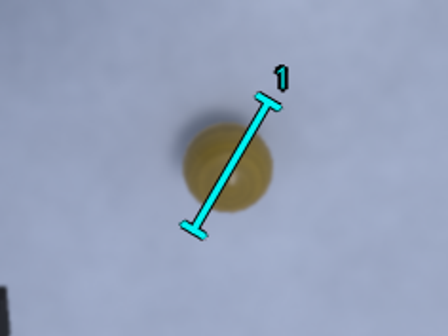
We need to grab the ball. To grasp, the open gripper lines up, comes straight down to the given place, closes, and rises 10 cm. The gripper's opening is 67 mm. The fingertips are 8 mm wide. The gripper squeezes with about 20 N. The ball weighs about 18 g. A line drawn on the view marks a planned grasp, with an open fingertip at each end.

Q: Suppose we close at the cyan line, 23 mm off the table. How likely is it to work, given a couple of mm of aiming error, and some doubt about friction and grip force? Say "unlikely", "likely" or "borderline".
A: likely
